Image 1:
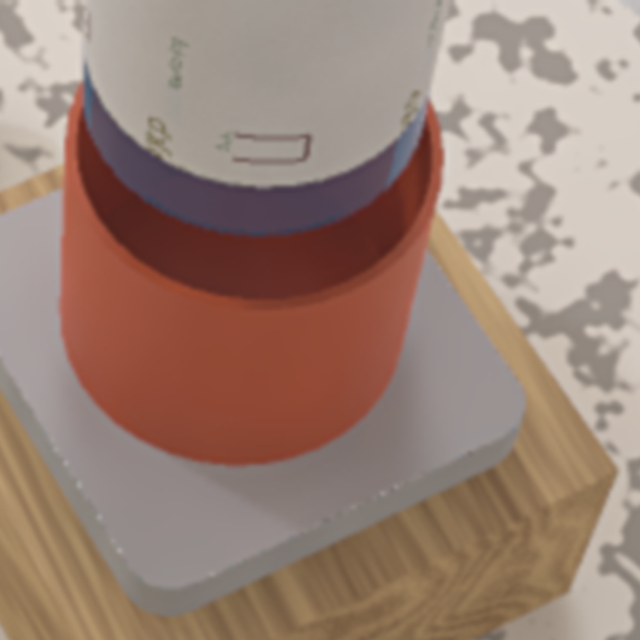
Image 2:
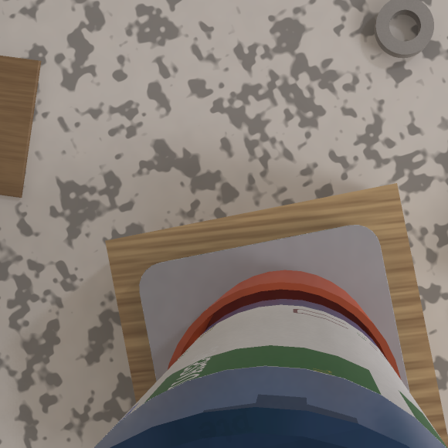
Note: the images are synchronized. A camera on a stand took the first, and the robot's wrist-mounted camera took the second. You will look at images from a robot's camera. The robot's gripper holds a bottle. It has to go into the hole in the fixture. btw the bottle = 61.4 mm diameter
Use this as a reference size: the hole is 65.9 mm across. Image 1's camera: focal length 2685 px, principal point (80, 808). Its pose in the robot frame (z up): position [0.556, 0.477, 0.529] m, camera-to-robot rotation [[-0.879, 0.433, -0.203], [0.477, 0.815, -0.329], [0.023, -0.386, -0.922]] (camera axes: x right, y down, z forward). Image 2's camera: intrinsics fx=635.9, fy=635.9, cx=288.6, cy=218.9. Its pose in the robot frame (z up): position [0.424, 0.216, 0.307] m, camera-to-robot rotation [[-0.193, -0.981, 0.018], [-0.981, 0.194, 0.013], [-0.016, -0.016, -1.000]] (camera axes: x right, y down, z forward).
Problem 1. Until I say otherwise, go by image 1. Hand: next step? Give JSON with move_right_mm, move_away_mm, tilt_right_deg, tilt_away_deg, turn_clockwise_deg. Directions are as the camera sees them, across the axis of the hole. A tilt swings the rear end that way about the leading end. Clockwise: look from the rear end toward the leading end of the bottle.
{"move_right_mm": 1.5, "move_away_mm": -0.3, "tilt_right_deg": 0, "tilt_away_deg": 0, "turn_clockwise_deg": 0}
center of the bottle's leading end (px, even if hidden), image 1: (252, 97)
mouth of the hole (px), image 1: (254, 148)
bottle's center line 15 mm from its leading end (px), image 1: (259, 43)
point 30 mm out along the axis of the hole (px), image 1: (268, 42)
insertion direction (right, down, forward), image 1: [-0.02, 0.39, 0.92]
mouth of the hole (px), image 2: (282, 402)
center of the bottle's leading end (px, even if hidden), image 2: (284, 412)
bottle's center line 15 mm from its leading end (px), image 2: (283, 429)
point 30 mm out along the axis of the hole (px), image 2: (279, 436)
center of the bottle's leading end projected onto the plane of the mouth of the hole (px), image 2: (285, 398)
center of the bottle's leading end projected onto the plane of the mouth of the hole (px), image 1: (246, 145)
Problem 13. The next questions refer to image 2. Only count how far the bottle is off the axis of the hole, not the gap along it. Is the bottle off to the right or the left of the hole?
It's off to the right.
